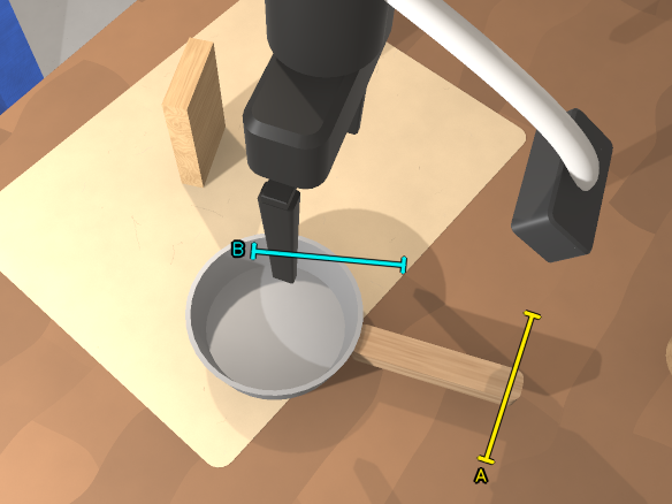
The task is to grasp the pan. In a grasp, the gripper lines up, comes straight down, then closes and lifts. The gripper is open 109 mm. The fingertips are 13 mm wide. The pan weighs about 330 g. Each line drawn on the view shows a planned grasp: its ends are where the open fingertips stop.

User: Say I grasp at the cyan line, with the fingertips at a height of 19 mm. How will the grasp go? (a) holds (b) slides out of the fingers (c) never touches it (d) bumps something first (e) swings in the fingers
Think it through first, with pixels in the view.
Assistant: Open fingertips: (253, 251) and (403, 265)
Way in: a finger hits the pan at (244, 243).
Answer: d
